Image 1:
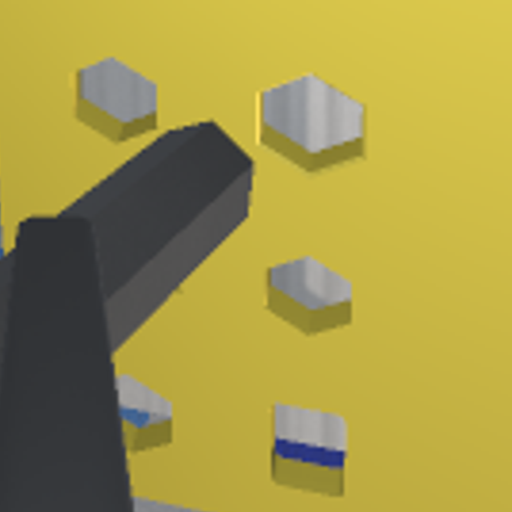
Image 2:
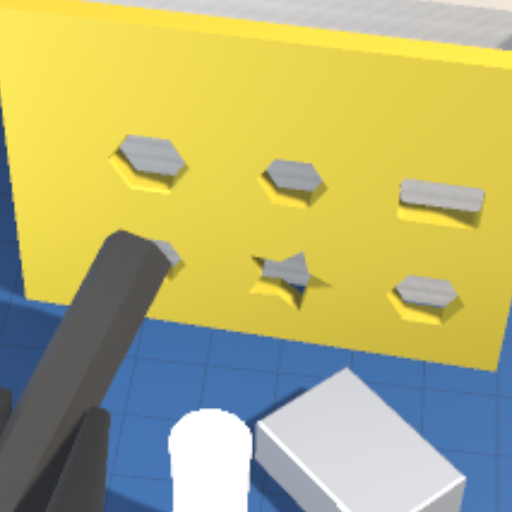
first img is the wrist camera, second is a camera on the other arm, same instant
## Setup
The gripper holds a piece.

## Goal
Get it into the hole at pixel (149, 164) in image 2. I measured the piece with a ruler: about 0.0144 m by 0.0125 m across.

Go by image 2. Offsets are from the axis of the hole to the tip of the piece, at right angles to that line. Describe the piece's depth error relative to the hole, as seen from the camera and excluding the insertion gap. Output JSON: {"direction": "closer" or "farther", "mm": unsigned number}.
{"direction": "farther", "mm": 11}
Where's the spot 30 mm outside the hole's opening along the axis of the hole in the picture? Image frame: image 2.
[112, 275]
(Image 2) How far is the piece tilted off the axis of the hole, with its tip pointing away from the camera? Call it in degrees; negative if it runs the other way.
-18
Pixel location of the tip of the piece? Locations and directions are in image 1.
[206, 173]
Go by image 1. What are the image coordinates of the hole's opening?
[309, 126]
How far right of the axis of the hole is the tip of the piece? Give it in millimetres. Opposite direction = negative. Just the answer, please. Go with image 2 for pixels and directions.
3
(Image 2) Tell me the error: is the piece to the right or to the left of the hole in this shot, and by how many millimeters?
To the right, 3 millimeters
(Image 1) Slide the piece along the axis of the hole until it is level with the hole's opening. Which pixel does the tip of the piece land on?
[222, 117]
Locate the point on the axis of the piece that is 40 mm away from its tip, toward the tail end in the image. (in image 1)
[39, 320]
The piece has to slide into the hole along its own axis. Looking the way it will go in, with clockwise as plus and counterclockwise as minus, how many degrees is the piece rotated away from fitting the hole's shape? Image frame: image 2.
+4°
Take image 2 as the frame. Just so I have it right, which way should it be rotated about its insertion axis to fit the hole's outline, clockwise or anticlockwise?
Anticlockwise
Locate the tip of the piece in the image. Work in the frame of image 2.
[138, 250]
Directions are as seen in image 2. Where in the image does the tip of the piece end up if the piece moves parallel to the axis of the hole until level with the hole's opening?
[152, 207]
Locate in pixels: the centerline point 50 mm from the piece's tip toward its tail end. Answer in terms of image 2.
[22, 472]
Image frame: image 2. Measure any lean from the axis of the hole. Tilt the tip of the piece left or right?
Left
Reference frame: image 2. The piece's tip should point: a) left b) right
a
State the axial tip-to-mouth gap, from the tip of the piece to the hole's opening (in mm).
12 mm
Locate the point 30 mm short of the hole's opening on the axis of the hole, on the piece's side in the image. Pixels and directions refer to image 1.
[281, 286]
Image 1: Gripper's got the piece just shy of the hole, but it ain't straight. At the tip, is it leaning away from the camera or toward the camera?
Away
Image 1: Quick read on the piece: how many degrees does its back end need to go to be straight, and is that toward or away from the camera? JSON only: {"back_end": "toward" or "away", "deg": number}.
{"back_end": "away", "deg": 10}
